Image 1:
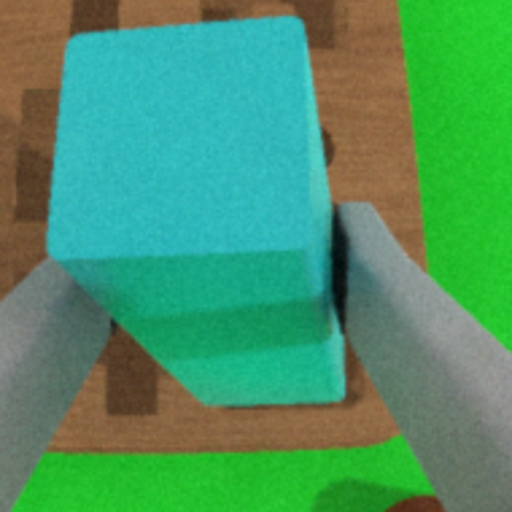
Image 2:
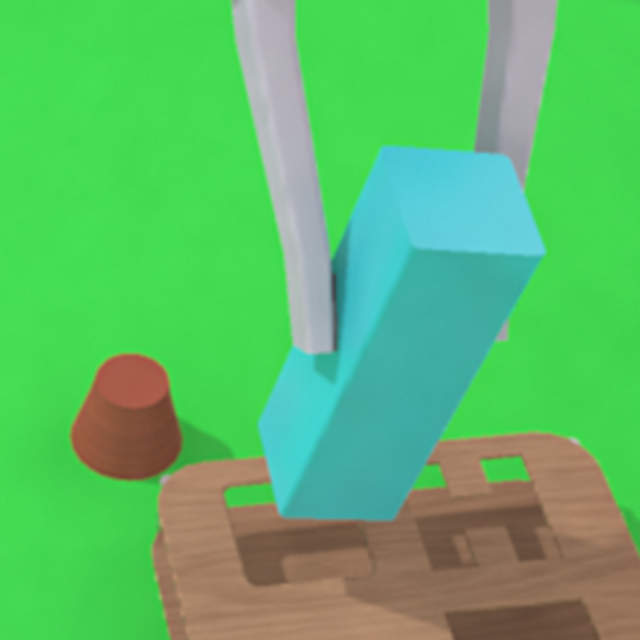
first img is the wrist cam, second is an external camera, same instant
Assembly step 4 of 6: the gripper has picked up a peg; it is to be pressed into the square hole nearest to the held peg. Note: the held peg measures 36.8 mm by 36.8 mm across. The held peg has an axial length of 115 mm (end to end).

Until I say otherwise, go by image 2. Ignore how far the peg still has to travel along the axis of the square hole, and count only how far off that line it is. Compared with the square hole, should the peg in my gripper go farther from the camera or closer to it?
It should go closer to the camera.

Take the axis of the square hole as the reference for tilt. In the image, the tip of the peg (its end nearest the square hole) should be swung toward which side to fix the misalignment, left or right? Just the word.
right

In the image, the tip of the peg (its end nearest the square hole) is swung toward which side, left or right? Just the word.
left

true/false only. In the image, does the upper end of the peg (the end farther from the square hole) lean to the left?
false

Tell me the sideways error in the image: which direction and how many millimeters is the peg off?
Right, 5 mm

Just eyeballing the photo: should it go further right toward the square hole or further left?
It should go further left.
